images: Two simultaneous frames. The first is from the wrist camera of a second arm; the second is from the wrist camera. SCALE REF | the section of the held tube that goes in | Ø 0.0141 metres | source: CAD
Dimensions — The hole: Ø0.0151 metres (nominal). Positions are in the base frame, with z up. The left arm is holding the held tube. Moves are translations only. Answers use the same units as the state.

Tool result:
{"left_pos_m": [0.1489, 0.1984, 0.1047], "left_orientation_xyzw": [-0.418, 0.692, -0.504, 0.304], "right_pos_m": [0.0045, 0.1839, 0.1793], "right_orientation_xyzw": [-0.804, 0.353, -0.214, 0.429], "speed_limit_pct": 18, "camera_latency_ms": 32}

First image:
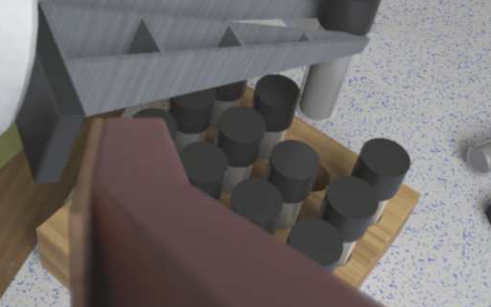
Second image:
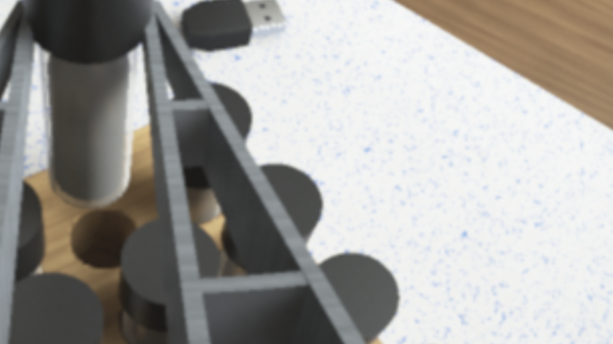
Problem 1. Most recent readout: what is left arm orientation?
[-0.418, 0.692, -0.504, 0.304]
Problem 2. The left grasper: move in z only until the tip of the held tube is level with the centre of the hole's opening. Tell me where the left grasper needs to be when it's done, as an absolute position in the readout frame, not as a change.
[0.1489, 0.1984, 0.0675]
